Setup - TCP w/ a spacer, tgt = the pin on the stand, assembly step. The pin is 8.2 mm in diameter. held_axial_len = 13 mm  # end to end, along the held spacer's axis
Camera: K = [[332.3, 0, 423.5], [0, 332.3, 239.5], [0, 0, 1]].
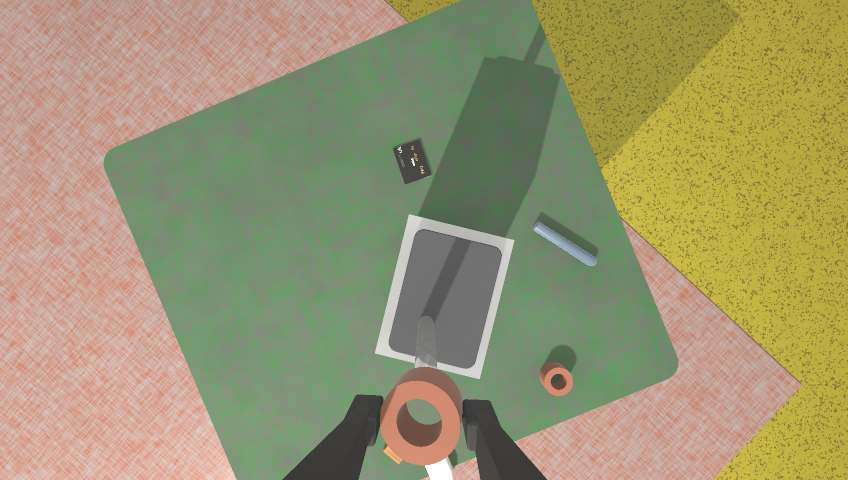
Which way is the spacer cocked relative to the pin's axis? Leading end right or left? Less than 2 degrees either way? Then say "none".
right
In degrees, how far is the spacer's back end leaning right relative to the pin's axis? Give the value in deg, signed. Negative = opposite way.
-10
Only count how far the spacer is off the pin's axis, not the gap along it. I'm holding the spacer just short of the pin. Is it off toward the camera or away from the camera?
It's off away from the camera.
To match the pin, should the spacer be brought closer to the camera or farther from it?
Closer
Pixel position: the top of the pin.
(425, 365)
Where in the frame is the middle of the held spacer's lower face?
(426, 403)
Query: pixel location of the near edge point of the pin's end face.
(425, 353)
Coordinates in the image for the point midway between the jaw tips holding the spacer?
(422, 408)
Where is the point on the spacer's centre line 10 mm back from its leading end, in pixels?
(420, 418)
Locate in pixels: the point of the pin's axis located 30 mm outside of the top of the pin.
(425, 408)
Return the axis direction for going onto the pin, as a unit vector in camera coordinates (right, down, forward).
[0.01, -0.01, 1.00]
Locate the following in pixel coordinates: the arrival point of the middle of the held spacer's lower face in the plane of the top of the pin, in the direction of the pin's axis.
(426, 386)
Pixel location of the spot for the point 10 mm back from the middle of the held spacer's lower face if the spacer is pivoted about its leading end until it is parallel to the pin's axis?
(426, 420)
